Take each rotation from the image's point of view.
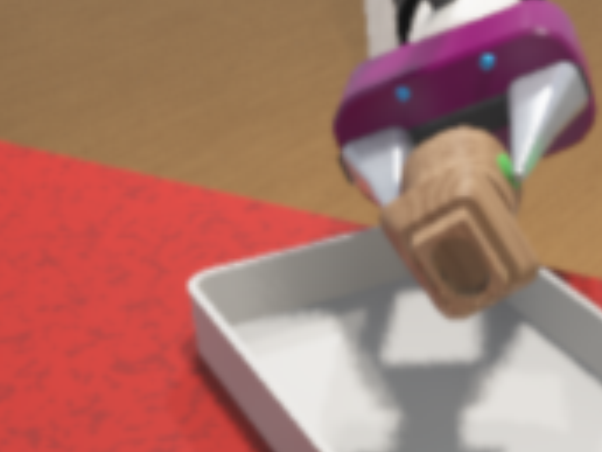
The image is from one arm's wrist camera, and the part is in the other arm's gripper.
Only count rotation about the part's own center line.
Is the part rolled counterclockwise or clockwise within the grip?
Counterclockwise
